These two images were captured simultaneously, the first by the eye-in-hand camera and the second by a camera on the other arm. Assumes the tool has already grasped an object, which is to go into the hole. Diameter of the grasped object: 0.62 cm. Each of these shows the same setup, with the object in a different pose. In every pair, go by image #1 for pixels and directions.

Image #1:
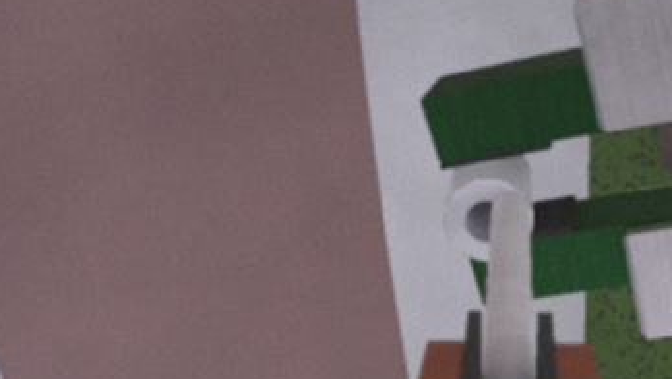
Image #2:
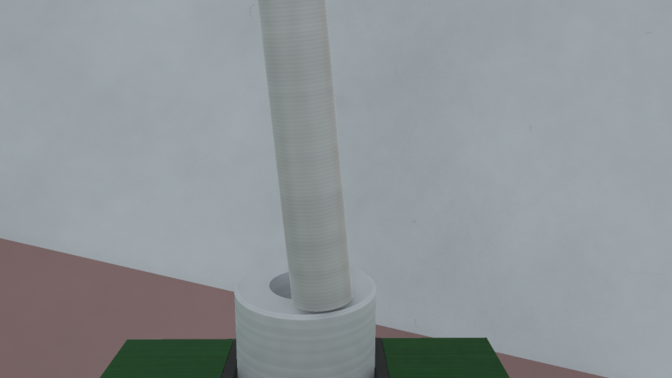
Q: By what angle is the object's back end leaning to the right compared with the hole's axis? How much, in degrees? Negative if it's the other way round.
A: 1

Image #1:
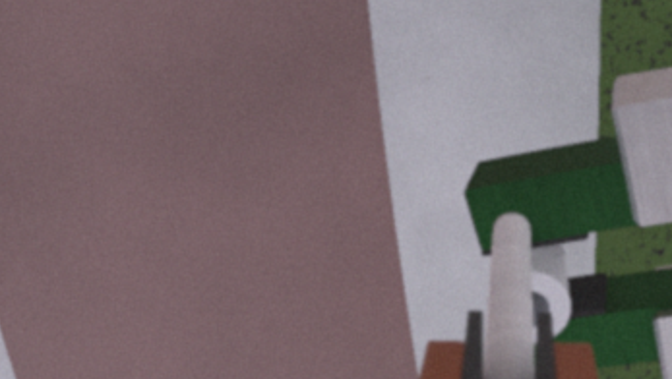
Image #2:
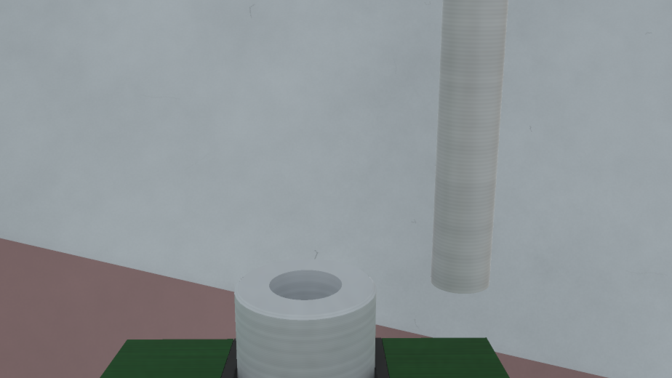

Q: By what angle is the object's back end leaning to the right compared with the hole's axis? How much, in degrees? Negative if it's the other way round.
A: 0
